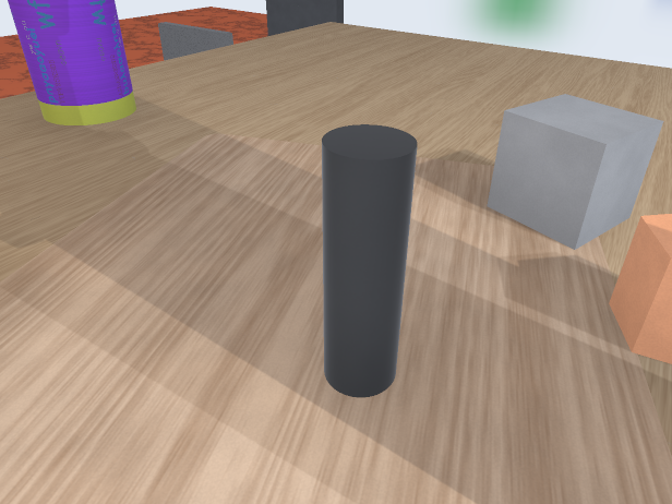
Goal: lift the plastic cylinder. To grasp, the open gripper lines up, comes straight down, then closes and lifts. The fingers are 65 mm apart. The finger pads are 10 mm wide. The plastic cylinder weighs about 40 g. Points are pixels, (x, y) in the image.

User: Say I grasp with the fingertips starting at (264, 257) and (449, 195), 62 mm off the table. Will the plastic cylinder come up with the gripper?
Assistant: Yes.
